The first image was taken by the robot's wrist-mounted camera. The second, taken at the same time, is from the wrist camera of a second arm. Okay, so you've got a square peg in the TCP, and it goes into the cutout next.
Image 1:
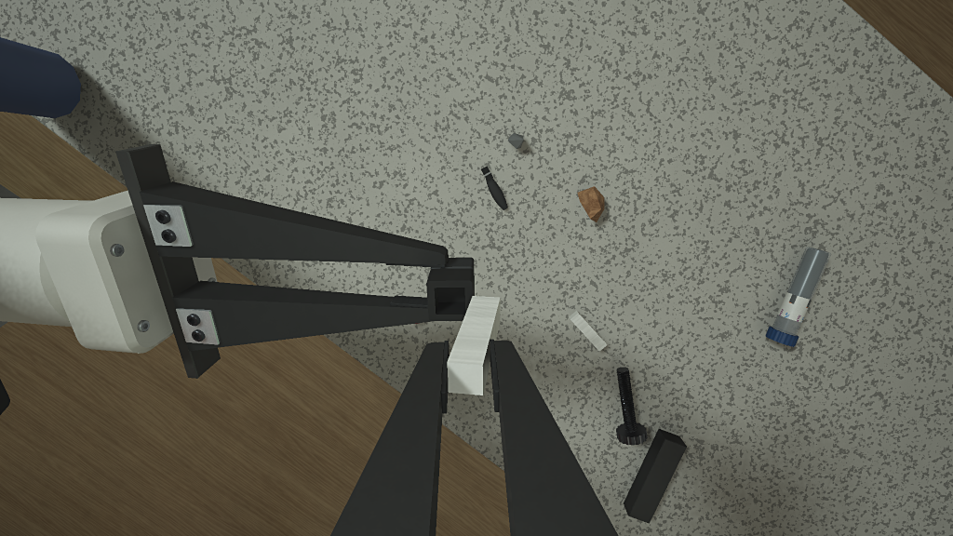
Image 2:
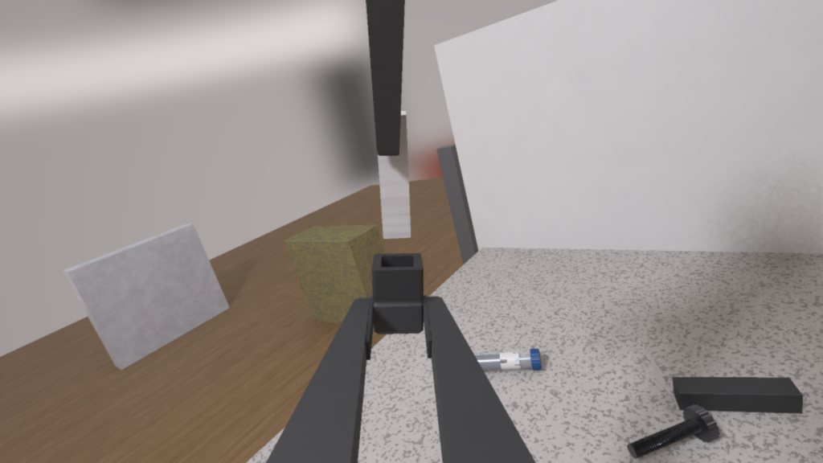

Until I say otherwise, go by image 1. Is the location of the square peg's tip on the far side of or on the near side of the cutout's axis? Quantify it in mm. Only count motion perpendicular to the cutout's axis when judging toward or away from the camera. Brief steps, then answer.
Image 1: leading end at [486, 309], cutout at [450, 301]
Image 2: leading end at [397, 232], cutout at [397, 261]
Let g be the gap along the axis, d the offset away from image 1's camera, and s the offset to the right in image 1
s ≈ 13.5 mm
In image 1 it looks 0.8 mm out along the axis: 0.47 g + 0.88 d - 0.07 s = 0.8
In image 2 it looks 10.5 mm out along the axis: 0.94 g - 0.04 d + 0.34 s = 10.5
Solving: g = 6.2 mm, d = -1.3 mm
Final answer: near side, 1.3 mm
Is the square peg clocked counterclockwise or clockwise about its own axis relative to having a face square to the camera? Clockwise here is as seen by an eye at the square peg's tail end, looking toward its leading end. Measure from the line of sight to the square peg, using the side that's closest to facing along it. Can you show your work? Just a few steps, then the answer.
Across its leading end, its midline runs from [472, 308] to [500, 309]
Square to the camera, that would run from [473, 305] to [499, 313]
So it's rolled about 16° counterclockwise
Final answer: counterclockwise
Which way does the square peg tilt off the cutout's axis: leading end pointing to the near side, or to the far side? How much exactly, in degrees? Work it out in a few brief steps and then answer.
Leading end at [486, 309]
30 mm back along its center line: [472, 354]
If it were straight, that would be at [486, 357]
The difference has a component of 1.2 px to the near side
At about 2.8 px/mm, that's 1.2 / 2.8 = 0.4 mm
Its tail end leans asin(0.4 / 30) = 1° that way, so its leading end points to the far side
Final answer: far side, 1°
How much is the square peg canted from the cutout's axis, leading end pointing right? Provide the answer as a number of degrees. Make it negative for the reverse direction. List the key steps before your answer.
Leading end at [486, 309]
30 mm back along its center line: [472, 354]
If it were straight, that would be at [486, 357]
The difference has a component of 13.5 px left
At about 3.33 px/mm, that's 13.5 / 3.33 = 4.1 mm
Its tail end leans asin(4.1 / 30) = 8° that way, so its leading end points right
Final answer: 8
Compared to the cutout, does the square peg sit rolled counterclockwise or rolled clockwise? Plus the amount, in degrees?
0°
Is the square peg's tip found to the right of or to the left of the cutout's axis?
right
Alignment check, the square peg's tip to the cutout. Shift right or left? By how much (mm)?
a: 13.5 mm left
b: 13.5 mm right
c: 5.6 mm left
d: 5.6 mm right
a
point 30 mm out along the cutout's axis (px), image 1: [443, 345]
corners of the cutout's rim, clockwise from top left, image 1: [434, 287], [464, 287], [465, 314], [435, 314]
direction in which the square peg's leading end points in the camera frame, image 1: [0.16, -0.37, 0.91]
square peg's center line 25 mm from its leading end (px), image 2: [393, 166]
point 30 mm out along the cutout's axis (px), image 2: [395, 173]
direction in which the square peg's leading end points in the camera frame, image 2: [0.03, 0.92, 0.40]
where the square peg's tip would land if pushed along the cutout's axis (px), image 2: [397, 249]
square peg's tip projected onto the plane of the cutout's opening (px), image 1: [486, 300]
